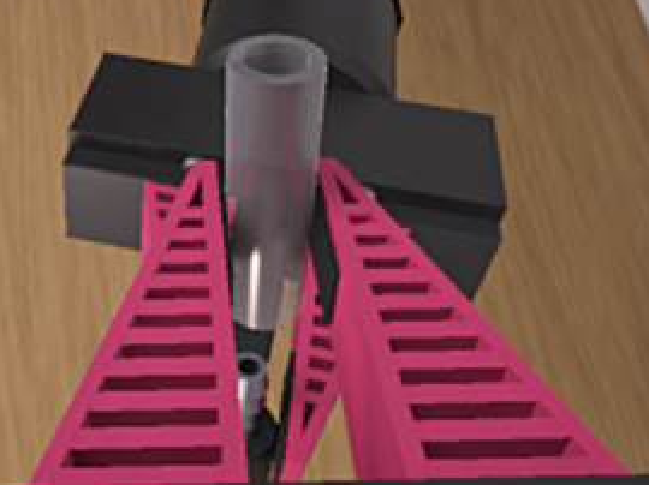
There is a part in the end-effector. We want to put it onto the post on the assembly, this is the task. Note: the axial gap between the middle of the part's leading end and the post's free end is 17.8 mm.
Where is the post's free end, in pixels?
(248, 366)
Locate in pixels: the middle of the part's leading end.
(263, 300)
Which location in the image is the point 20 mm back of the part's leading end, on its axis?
(269, 191)
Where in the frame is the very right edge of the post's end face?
(266, 370)
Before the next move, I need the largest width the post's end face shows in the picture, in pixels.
36
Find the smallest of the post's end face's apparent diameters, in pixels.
28
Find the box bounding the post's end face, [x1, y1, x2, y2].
[230, 352, 266, 381]
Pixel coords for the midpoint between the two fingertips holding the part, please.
(262, 185)
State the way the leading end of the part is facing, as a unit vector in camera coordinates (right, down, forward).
[0.03, 0.82, 0.57]
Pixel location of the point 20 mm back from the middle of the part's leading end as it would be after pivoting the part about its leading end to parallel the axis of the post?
(281, 192)
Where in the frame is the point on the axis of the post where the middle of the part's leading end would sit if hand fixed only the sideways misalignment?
(261, 287)
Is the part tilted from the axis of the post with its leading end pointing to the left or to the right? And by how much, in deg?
4° right
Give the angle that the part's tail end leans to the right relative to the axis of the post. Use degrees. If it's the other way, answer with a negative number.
-4
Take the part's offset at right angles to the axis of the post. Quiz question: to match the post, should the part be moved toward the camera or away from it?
Away from it
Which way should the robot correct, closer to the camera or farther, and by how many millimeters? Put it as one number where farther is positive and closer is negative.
+3 mm
